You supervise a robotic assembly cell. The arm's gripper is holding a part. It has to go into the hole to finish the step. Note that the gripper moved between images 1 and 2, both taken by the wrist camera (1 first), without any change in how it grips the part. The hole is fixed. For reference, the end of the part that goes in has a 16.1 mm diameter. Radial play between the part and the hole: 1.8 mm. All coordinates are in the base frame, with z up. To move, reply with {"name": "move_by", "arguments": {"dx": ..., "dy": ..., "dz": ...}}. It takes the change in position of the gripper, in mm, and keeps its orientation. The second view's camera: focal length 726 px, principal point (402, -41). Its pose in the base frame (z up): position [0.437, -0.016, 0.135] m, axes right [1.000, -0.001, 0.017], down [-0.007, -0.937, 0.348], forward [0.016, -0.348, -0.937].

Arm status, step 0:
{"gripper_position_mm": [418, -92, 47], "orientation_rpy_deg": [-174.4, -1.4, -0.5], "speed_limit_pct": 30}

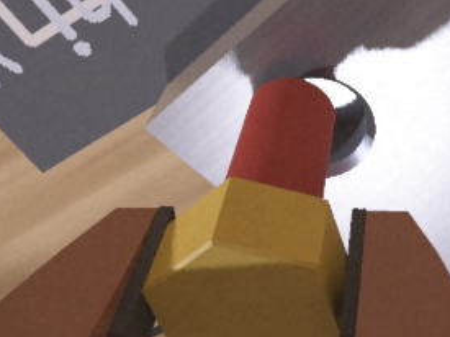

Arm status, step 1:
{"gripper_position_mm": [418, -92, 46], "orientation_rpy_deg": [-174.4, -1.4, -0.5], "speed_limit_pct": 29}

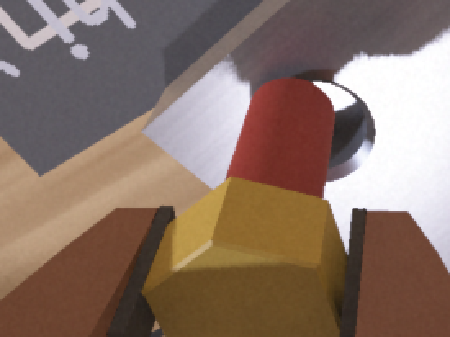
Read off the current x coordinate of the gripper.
418
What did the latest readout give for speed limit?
29%
